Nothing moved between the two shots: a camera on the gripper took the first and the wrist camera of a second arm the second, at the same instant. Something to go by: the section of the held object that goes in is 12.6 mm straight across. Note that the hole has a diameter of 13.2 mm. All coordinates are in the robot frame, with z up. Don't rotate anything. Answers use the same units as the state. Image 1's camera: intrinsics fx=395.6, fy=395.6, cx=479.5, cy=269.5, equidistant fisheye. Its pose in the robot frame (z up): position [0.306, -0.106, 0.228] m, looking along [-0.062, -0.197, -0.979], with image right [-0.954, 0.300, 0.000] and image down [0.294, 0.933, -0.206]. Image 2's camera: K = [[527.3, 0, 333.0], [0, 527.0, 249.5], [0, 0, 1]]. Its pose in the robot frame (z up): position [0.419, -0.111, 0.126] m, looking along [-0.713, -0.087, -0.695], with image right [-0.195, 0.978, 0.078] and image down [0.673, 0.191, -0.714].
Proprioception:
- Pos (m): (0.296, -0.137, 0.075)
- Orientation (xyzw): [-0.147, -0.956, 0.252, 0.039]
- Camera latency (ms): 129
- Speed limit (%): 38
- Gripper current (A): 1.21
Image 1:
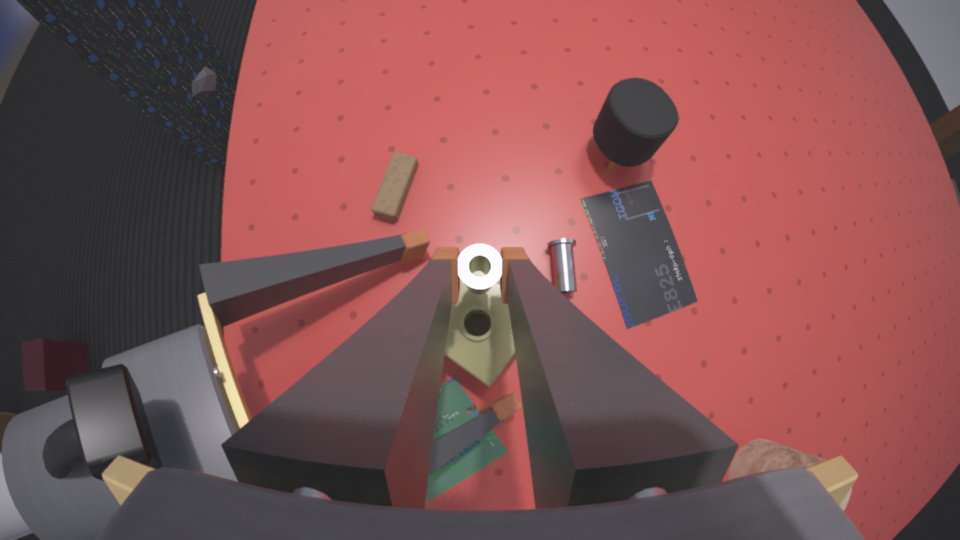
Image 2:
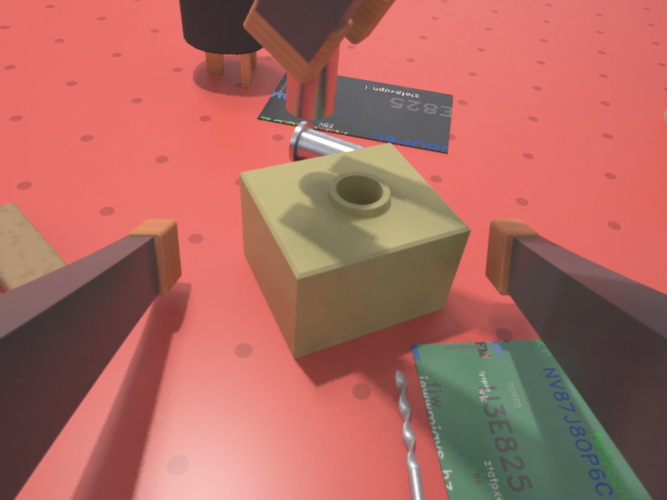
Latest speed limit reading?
38%

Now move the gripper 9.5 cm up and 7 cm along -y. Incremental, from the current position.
(0.000, -0.070, 0.095)

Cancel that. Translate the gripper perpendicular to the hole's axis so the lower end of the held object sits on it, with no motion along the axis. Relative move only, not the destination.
(0.006, 0.016, 0.000)
